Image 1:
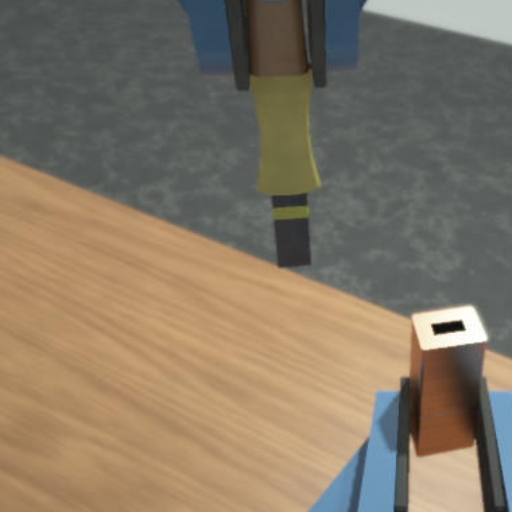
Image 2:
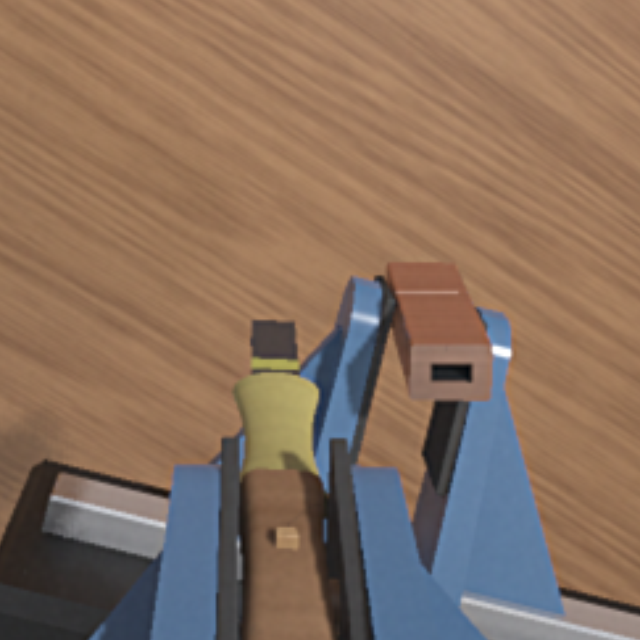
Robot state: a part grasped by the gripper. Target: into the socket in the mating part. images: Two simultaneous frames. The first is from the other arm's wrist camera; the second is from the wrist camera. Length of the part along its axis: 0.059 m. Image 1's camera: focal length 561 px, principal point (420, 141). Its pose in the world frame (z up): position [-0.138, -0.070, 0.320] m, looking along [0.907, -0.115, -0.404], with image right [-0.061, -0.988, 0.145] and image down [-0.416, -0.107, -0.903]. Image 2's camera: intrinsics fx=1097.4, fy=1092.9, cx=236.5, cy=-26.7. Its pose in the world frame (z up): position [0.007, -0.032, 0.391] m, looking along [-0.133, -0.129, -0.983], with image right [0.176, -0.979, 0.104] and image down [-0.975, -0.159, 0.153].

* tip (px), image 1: (294, 262)
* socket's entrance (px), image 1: (448, 327)
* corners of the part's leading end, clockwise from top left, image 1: (278, 259), (311, 256), (311, 265), (278, 268)
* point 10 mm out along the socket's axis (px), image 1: (451, 282)
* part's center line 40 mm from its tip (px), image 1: (277, 38)
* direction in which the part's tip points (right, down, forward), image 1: [-0.04, 0.90, 0.44]
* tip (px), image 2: (272, 329)
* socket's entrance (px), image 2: (451, 372)
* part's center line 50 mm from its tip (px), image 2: (285, 613)
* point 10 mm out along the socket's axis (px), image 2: (465, 412)
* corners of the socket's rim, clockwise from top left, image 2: (430, 363), (472, 363), (472, 382), (430, 381)
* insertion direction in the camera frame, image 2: [0.01, -0.16, 0.99]
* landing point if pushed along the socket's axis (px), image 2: (271, 297)
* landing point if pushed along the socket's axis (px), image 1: (297, 303)
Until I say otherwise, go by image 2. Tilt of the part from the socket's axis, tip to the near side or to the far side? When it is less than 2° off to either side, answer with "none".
none
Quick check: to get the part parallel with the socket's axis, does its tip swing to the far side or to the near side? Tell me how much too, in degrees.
0°
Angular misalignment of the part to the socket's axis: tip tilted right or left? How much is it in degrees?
0°
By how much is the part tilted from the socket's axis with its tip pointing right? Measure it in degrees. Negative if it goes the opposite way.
0
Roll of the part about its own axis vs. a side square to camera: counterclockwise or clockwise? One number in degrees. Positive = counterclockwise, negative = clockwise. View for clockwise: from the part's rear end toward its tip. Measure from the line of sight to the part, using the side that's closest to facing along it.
-5
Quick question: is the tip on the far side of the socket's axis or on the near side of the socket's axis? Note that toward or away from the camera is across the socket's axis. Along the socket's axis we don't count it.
near side
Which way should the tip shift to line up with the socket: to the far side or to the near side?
far side
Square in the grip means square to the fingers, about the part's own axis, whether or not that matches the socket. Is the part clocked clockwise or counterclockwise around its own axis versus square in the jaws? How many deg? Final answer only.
clockwise, 2°
